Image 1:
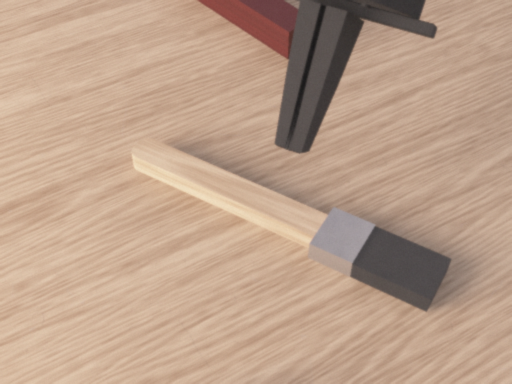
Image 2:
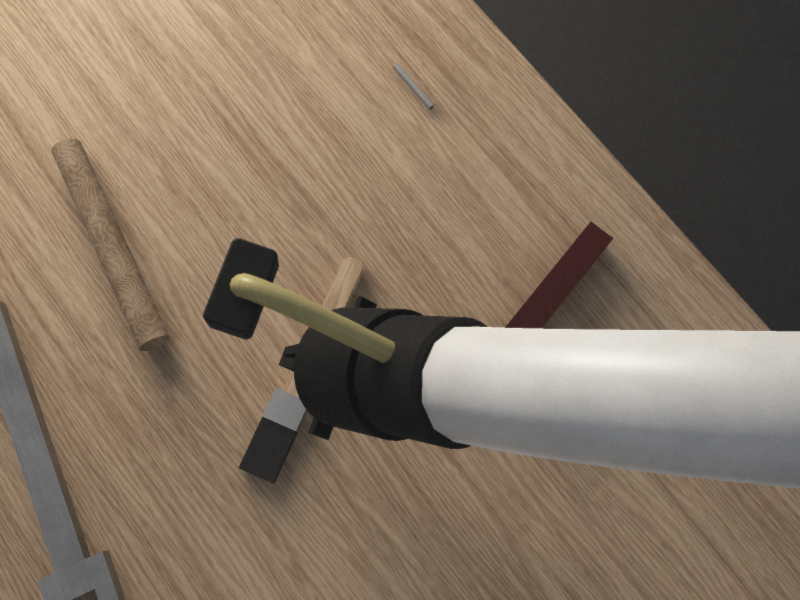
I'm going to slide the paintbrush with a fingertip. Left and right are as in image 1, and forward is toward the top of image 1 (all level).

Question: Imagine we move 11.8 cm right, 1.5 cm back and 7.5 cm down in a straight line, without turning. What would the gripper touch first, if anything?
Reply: The table
